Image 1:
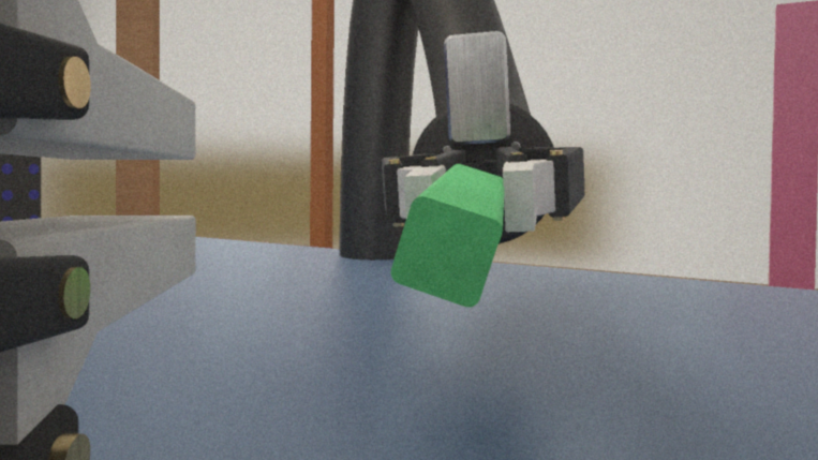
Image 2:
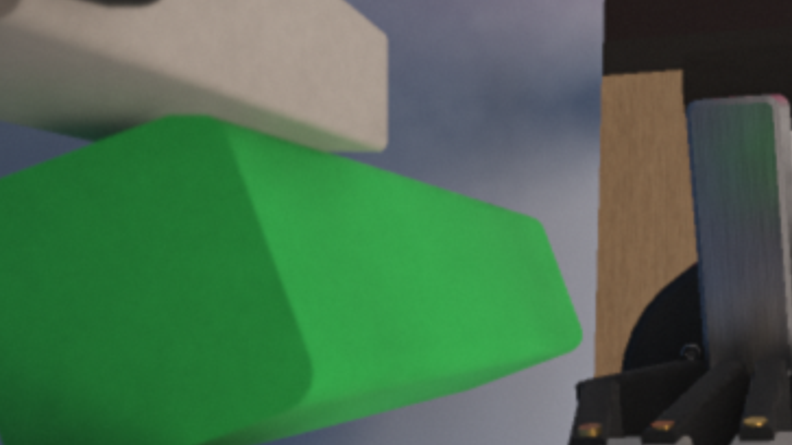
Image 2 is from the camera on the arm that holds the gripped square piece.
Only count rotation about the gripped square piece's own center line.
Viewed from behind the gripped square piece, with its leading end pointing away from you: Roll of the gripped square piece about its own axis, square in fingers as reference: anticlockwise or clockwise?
anticlockwise

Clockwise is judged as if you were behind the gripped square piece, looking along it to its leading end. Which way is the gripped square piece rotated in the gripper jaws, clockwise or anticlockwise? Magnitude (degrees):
anticlockwise, 21°

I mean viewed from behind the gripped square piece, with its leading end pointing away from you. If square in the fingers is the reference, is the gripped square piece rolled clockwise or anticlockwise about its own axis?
anticlockwise

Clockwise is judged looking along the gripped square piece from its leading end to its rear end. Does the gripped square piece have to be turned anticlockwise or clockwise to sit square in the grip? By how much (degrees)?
anticlockwise, 21°
